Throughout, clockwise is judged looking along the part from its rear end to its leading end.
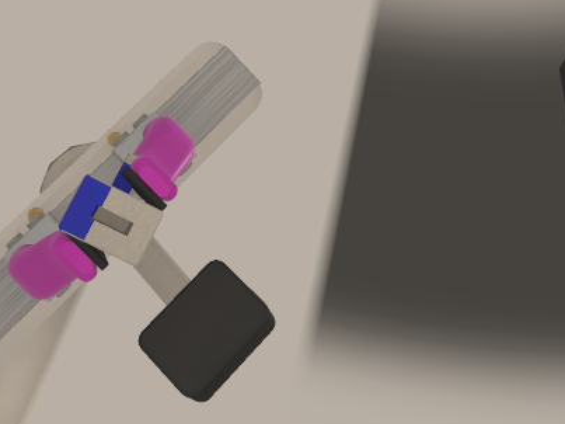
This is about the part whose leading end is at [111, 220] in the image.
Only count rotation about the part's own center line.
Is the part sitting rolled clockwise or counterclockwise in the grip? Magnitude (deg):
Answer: clockwise, 18°
